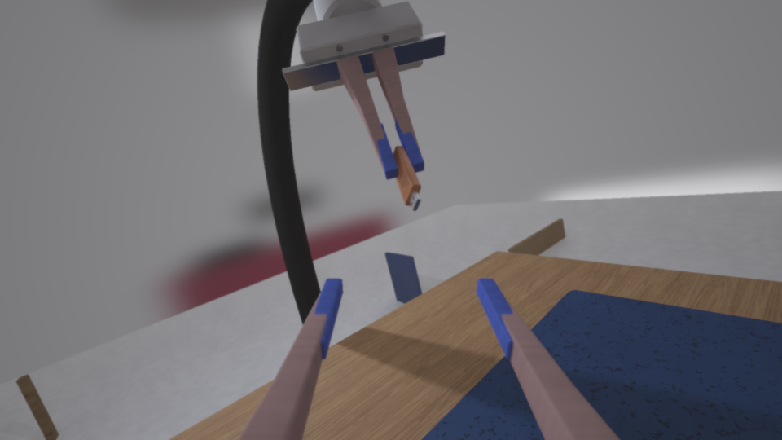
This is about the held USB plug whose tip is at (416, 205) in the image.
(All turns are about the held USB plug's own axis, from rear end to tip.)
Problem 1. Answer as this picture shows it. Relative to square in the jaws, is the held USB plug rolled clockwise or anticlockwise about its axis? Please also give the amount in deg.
Clockwise, 22.8 deg
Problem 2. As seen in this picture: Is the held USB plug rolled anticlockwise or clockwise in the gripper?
Clockwise
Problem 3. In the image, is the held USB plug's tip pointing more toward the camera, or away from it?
Toward
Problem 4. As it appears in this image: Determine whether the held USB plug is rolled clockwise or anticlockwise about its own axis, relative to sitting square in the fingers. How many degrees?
Clockwise, 22.8 deg
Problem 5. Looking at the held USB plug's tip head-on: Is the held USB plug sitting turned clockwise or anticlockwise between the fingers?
Clockwise
